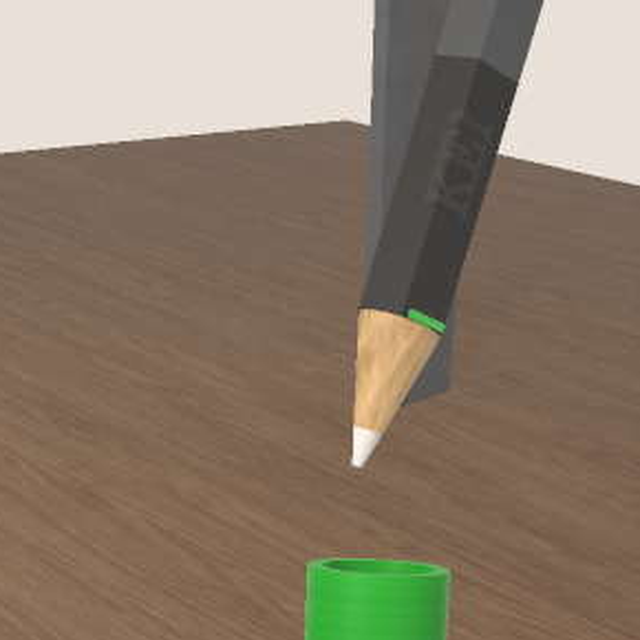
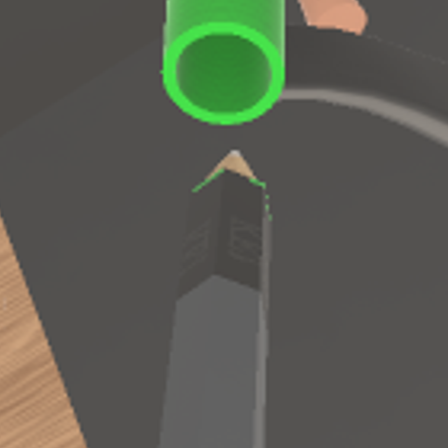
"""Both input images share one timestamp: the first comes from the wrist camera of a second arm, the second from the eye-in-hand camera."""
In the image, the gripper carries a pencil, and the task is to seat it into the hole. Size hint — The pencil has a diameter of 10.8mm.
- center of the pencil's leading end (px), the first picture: x=356, y=466
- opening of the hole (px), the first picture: x=379, y=566
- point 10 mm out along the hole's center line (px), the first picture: x=383, y=479
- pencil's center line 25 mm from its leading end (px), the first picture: x=423, y=248
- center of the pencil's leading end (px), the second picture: x=234, y=153
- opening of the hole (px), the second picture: x=223, y=74
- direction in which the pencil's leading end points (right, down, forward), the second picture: [-0.01, -0.63, 0.78]
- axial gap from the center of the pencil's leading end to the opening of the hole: 11.4 mm
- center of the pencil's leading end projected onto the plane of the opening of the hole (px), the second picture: x=236, y=98
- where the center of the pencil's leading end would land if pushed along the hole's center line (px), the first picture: x=352, y=568
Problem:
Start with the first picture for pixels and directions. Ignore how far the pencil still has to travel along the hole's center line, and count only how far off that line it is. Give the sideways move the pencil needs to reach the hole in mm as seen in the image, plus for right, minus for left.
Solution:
+3.0 mm
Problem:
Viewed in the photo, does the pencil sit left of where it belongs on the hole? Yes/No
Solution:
Yes
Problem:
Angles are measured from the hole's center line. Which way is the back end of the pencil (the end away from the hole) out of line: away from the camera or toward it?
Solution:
Away from the camera
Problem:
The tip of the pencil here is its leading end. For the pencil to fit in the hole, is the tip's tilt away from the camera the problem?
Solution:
No
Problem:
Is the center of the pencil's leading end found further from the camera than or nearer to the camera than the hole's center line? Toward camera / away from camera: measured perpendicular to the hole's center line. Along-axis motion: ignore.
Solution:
nearer
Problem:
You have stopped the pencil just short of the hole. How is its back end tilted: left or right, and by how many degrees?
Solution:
Right, 14.3°
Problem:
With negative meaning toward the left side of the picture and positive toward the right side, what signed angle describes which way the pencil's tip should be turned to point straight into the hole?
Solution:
+14.3°
